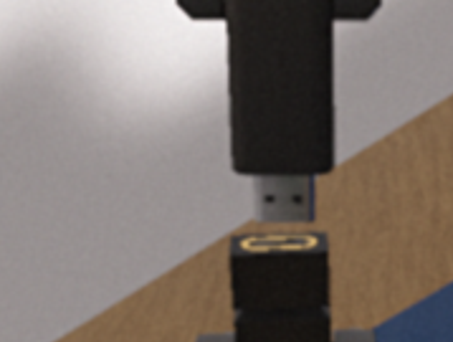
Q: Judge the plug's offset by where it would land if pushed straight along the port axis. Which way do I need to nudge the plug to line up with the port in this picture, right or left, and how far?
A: Left, 1.0 mm

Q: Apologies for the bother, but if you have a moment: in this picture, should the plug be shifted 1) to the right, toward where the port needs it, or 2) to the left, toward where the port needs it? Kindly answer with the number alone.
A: 2

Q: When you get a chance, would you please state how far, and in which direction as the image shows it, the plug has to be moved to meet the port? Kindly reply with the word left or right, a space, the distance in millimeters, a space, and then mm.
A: left 1.0 mm

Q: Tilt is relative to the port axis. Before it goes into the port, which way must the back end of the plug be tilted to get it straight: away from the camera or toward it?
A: The back end must be tilted 5° toward the camera.

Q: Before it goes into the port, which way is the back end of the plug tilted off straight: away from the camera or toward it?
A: The back end is tilted 5° away from the camera.

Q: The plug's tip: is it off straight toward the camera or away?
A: Toward, by 5°.
